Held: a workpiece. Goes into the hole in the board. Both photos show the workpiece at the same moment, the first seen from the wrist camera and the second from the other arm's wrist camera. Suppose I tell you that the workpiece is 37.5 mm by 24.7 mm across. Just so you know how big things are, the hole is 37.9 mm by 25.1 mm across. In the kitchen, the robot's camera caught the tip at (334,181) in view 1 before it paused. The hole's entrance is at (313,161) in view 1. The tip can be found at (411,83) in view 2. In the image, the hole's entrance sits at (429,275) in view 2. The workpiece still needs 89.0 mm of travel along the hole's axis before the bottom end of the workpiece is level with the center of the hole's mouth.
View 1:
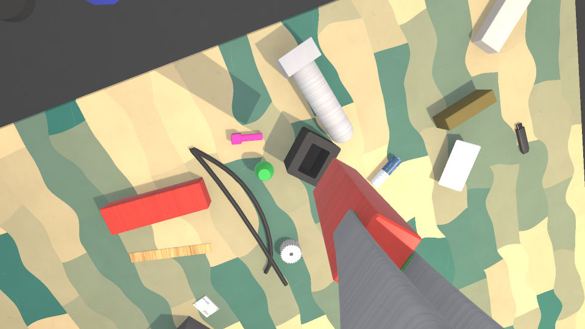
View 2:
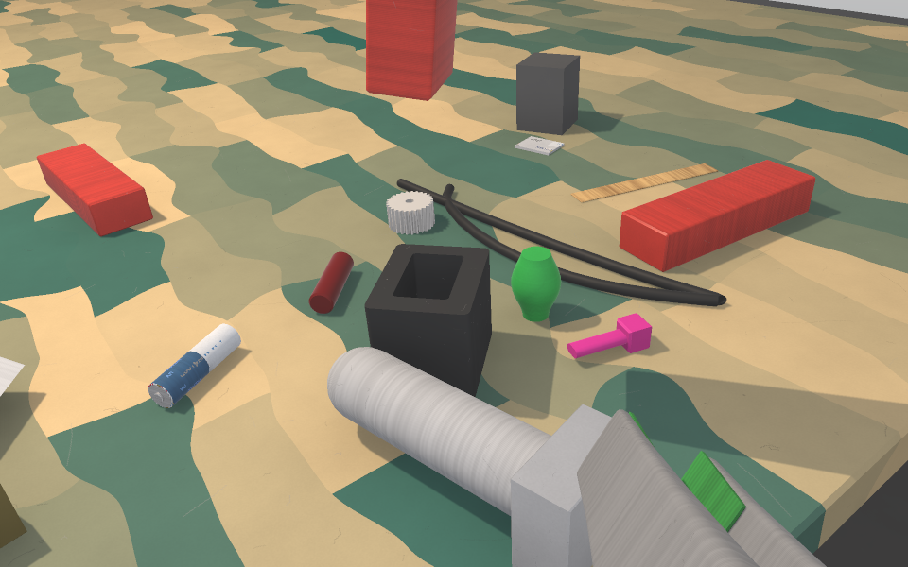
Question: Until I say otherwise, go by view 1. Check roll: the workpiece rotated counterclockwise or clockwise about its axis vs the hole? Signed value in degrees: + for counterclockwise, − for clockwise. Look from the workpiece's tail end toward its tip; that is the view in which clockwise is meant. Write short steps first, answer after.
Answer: Across its tip, its midline runs from (324,197) to (345,164)
Matched to the hole, that would run from (324,198) to (344,164)
So it's rolled about 1° clockwise
So: -1
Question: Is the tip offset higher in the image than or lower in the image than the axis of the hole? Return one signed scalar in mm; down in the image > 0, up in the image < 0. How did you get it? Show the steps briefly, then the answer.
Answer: Tip at (334,181), hole at (313,161)
Gap along the axis ≈ 89.0 mm
Pushed straight in, it lands at (315,157)
Its miss has a component of 3.5 px up in the image
Scale that way ≈ 0.81 px/mm
Offset = 3.5 / 0.81 = 4.3 mm
So: -4.3
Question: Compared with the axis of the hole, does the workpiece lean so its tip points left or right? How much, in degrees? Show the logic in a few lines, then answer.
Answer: Tip at (334,181)
50 mm back along its center line: (344,200)
If it were straight, that would be at (352,203)
The difference has a component of 7.6 px left
At about 1.35 px/mm, that's 7.6 / 1.35 = 5.6 mm
Its tail end leans asin(5.6 / 50) = 6° that way, so its tip points right
So: 6° right
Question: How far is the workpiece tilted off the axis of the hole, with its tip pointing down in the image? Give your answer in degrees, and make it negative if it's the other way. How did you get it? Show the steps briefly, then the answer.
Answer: Tip at (334,181)
50 mm back along its center line: (344,200)
If it were straight, that would be at (352,203)
The difference has a component of 3.0 px up in the image
At about 1.29 px/mm, that's 3.0 / 1.29 = 2.3 mm
Its tail end leans asin(2.3 / 50) = 3° that way, so its tip points down in the image
So: 3
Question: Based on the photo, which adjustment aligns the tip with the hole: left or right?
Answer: Left
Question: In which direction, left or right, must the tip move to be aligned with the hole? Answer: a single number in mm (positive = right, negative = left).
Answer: -1.8
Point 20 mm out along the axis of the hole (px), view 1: (317,165)
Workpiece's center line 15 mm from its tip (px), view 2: (412,43)
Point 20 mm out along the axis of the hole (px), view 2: (426,236)
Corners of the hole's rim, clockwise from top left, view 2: (413,253), (464,255), (448,299), (391,296)
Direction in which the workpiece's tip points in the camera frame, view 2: [-0.07, 0.84, 0.54]
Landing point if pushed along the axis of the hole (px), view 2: (428,280)
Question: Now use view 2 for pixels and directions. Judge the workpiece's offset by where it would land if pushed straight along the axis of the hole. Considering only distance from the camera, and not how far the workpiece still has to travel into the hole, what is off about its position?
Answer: It is too close to the camera
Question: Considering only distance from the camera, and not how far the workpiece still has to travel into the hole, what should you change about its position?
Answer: Move it farther from the camera
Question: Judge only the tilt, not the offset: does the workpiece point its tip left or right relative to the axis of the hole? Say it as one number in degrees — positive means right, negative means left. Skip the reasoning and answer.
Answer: -7
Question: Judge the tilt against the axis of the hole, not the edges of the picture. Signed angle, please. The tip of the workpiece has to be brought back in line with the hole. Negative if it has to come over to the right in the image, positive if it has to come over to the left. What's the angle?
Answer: -7°
